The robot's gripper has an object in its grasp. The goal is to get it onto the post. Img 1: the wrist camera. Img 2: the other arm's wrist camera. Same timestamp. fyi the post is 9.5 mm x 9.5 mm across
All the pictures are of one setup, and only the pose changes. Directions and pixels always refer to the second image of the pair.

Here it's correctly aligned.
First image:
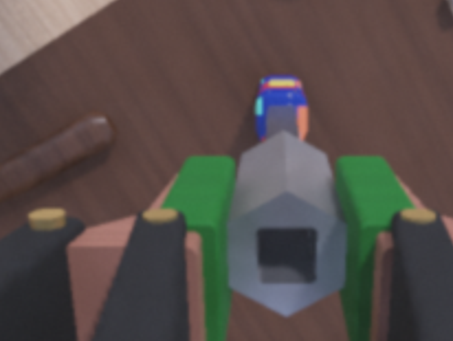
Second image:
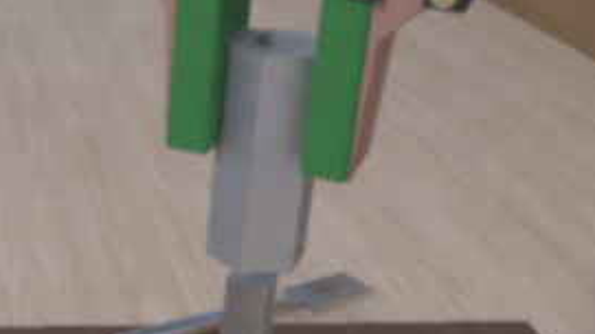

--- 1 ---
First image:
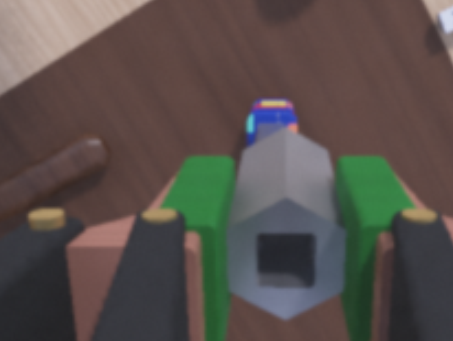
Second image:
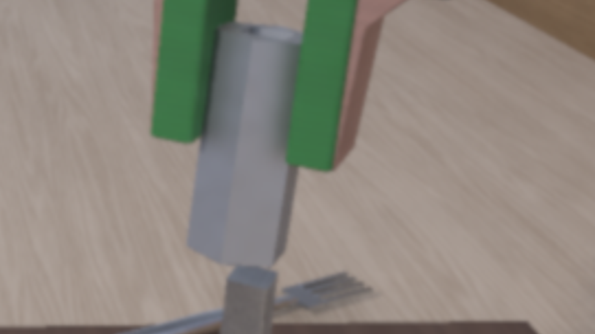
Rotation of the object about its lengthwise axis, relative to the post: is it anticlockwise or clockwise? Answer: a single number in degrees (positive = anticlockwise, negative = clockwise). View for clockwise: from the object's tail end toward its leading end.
0

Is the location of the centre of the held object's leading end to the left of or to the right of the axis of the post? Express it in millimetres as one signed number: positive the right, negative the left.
-4

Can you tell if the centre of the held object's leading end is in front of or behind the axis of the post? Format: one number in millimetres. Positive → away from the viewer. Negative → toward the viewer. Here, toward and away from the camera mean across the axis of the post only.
-2

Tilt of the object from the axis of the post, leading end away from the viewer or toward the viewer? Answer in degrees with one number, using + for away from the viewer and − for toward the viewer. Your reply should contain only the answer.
-5

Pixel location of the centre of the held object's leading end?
(235,249)
